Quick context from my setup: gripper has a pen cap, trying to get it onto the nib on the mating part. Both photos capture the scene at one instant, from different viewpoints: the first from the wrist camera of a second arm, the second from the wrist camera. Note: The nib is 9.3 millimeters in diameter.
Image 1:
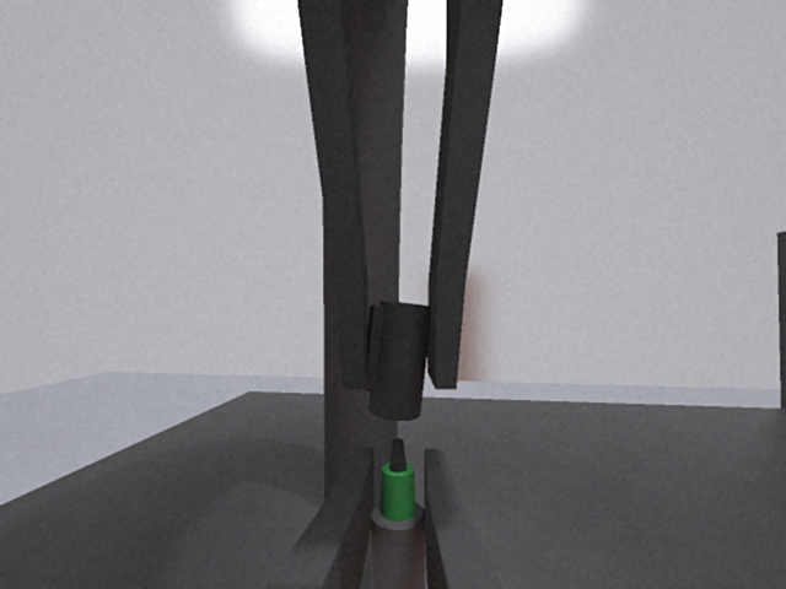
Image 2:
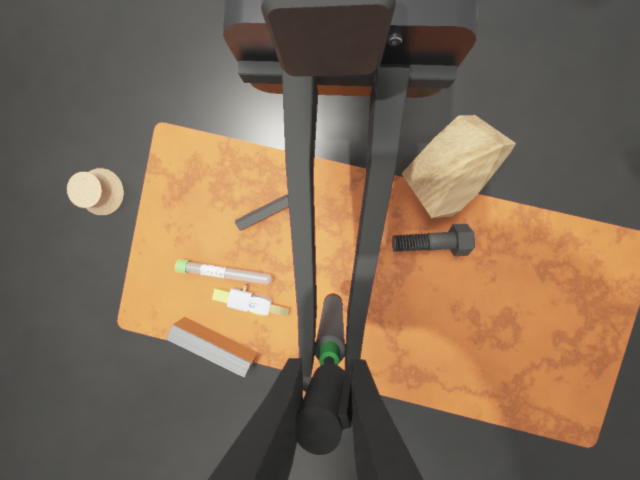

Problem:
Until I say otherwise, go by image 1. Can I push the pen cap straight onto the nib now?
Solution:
No. Tilt the pen cap's tail end 6 degrees left, pivoting on its leading end. Shift the pen cap 1.0 mm right and 1.2 mm towards the camera. Then guide it straight on.

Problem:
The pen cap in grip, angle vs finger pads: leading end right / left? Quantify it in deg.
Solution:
6 degrees left

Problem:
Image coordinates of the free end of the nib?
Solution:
[398, 440]

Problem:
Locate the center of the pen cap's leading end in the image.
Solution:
[394, 412]

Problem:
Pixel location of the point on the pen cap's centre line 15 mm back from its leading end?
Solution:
[400, 355]

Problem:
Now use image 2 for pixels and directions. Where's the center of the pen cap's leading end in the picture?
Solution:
[330, 381]

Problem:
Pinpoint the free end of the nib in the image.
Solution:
[328, 369]

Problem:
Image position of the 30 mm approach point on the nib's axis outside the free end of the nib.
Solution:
[325, 415]

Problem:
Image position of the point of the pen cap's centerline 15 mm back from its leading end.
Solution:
[324, 403]

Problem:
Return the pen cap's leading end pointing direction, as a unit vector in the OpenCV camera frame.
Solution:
[0.17, -0.03, 0.99]

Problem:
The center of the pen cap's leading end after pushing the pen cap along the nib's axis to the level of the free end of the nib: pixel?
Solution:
[331, 372]

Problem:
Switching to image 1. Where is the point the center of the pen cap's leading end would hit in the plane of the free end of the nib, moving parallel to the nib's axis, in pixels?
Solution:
[394, 438]
